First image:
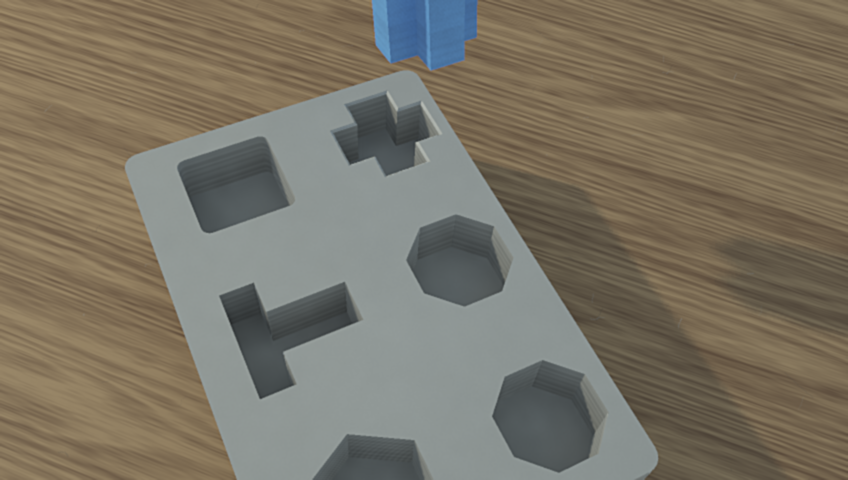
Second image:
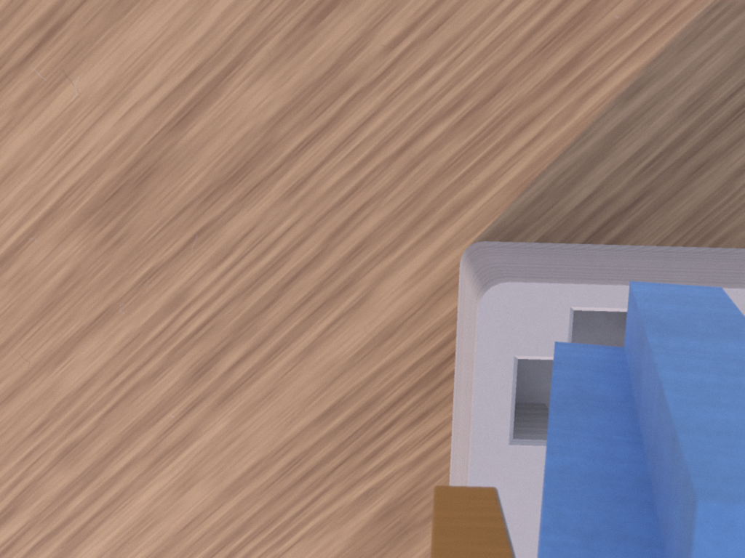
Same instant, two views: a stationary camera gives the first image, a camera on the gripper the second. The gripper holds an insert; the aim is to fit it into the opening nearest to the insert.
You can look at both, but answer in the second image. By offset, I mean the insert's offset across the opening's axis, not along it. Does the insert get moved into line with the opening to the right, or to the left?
right
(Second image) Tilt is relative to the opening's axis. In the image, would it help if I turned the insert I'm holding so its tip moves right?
No
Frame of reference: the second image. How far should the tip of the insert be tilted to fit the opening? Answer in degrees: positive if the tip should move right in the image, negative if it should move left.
-12°
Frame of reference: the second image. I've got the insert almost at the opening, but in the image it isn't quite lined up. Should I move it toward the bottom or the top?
bottom
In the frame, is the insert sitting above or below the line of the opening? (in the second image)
Above
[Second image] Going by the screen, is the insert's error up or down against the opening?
The error is up on the screen.
